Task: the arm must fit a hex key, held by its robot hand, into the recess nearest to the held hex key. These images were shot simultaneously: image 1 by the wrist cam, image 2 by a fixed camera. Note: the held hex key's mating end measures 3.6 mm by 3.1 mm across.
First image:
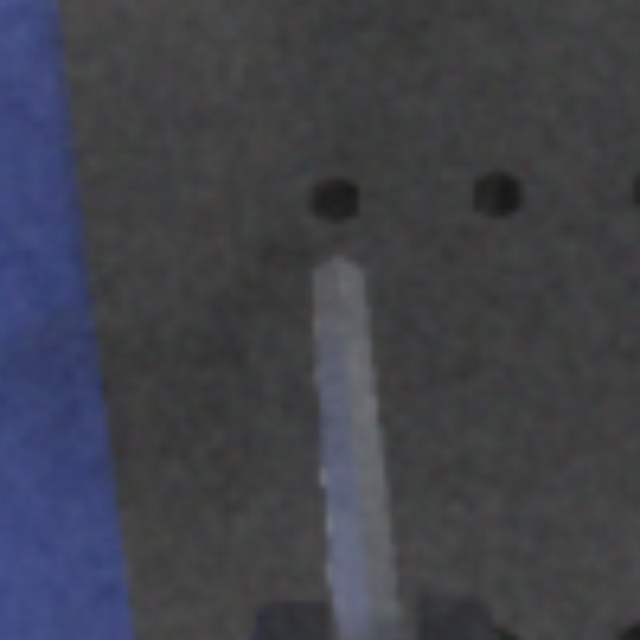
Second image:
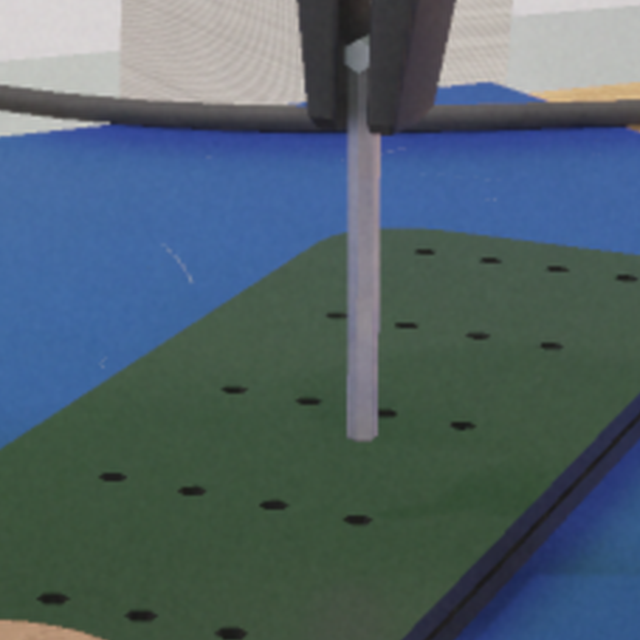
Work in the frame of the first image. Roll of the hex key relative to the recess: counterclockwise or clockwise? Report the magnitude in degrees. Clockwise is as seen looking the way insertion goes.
Unclear from this view: probably between 29 degrees clockwise and 3 degrees counterclockwise. I'd look again from closer, or from another side.
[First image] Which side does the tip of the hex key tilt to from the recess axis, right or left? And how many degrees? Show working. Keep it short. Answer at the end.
Tip at (337, 281)
30 mm back along its center line: (362, 569)
If it were straight, that would be at (330, 572)
The difference has a component of 31.4 px right
At about 20.0 px/mm, that's 31.4 / 20.0 = 1.6 mm
Its back end leans asin(1.6 / 30) = 3° that way, so its tip points left
Answer: Left, 3 degrees
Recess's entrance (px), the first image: (334, 200)
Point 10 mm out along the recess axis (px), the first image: (332, 273)
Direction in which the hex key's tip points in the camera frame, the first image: [-0.03, -0.50, 0.87]
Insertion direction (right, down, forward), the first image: [0.02, -0.50, 0.86]
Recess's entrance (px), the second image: (357, 519)
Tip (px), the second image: (362, 437)
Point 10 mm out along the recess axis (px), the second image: (362, 439)
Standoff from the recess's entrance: 10.0 mm
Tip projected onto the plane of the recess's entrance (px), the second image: (357, 518)
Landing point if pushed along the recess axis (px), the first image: (338, 207)
